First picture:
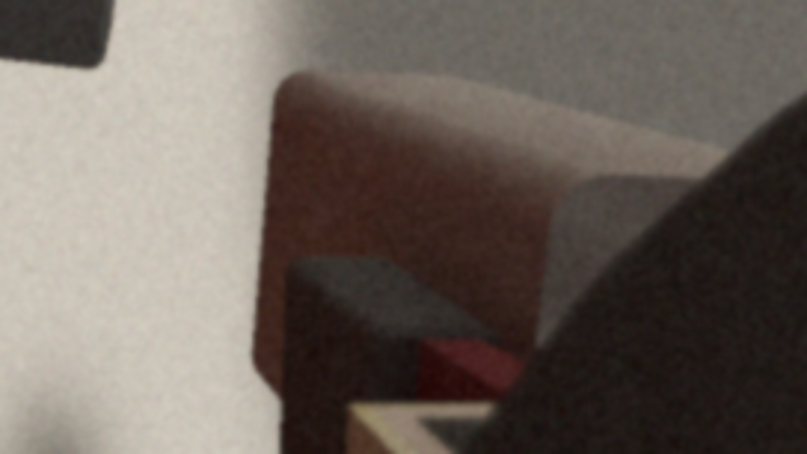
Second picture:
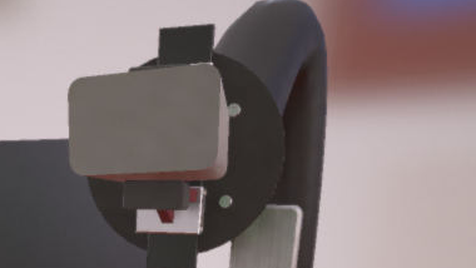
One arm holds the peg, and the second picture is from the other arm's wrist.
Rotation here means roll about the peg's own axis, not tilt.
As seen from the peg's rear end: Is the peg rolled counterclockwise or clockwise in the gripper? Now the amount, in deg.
3° clockwise

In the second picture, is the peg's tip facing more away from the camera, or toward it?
Toward
